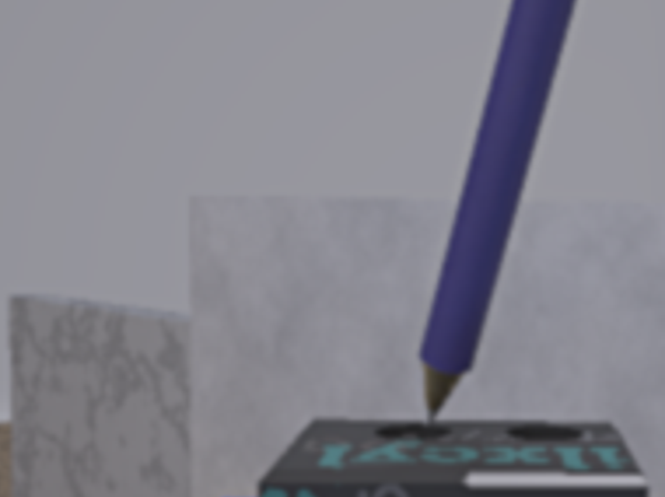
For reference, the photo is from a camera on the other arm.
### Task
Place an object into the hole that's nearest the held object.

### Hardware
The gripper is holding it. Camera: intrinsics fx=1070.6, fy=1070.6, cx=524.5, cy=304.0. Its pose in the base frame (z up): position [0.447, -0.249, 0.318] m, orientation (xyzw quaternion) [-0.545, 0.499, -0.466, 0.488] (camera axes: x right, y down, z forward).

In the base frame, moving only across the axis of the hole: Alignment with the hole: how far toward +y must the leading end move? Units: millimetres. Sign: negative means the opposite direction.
+1.3

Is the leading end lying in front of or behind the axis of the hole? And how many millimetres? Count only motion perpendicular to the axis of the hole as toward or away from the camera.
Hard to tell from this view: probably between 2.0 mm in front and 8.0 mm behind. A closer look or another angle would help.

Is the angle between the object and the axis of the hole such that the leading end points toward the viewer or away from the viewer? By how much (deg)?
Away, 15°

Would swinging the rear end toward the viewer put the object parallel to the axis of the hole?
No

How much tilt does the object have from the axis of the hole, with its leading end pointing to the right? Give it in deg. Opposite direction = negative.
-13

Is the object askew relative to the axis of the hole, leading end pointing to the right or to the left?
Left

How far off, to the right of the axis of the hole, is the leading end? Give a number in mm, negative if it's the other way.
+2.1

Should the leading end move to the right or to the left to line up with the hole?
Left

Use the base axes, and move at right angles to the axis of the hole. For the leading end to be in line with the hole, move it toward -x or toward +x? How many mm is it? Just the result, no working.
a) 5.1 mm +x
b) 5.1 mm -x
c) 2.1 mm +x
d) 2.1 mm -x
b

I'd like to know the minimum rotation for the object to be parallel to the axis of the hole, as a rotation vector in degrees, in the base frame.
[-16, 13, 0]
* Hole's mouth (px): [413, 432]
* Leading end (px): [428, 423]
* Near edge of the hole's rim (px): [413, 440]
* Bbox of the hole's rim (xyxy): [374, 424, 452, 440]
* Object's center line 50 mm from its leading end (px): [520, 86]
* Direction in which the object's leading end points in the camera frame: [-0.27, 0.91, 0.31]
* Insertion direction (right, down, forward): [-0.02, 1.00, 0.09]
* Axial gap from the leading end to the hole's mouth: 0.3 mm
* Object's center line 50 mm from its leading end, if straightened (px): [431, 72]
